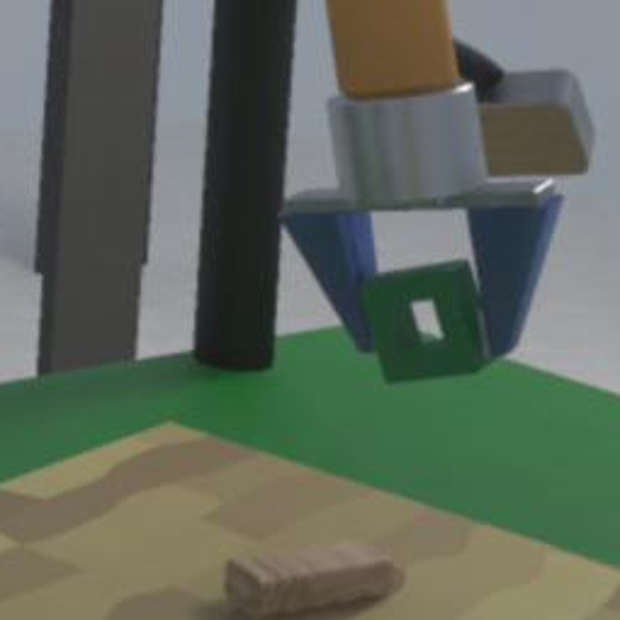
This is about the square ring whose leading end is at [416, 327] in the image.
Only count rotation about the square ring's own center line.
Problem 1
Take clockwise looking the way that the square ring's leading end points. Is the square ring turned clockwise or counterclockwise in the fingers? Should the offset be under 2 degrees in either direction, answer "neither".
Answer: Clockwise
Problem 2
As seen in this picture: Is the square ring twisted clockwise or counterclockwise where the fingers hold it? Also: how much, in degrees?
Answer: Counterclockwise, 9 degrees
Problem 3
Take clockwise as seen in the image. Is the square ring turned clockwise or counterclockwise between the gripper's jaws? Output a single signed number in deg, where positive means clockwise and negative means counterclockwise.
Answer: -9
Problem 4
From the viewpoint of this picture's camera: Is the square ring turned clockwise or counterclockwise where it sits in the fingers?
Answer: Counterclockwise
